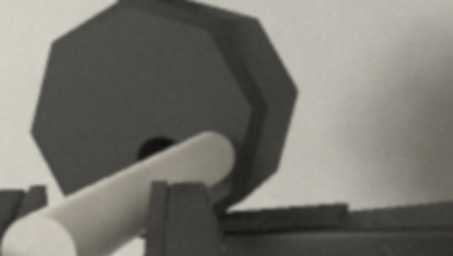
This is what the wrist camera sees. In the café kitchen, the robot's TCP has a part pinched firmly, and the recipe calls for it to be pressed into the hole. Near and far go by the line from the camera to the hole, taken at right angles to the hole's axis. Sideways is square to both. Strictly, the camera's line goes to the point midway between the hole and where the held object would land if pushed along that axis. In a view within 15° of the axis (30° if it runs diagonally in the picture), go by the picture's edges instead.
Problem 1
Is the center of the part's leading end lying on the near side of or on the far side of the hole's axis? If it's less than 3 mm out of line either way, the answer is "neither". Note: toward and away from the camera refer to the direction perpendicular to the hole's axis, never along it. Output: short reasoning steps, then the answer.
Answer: Tip at (210, 156), hole at (161, 163)
Gap along the axis ≈ 0.1 mm
Pushed straight in, it lands at (211, 156)
Its miss has a component of 47.6 px to the near side
Scale that way ≈ 5.54 px/mm
Offset = 47.6 / 5.54 = 8.6 mm
Final answer: Near side
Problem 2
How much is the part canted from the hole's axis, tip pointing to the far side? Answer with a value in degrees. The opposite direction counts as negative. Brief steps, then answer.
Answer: If it were straight, the part would be seen about 18° from end-on
It's seen about 18° from end-on
Its tail end leans 18 - 18 = 0°
Final answer: 0
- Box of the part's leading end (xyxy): [187, 132, 234, 180]
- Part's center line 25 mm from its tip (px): (164, 183)
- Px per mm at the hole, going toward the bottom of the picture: 5.8
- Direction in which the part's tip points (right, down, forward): [0.22, -0.03, 0.97]
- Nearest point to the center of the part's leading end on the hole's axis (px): (161, 163)
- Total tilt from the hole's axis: 0 deg
